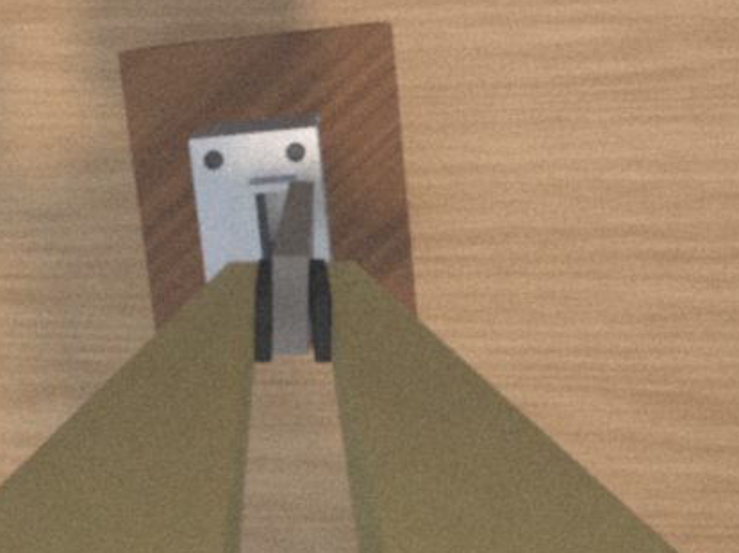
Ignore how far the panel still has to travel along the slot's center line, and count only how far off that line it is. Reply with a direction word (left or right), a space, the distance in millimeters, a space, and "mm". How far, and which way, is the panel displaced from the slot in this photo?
right 6 mm

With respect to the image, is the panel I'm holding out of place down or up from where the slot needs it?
up

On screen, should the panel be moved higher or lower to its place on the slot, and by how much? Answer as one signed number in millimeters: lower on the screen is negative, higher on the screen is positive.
-4 mm

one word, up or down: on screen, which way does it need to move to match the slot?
down

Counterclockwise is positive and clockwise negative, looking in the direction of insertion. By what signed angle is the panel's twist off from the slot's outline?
-6.1°

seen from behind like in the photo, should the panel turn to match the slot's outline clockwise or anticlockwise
anticlockwise
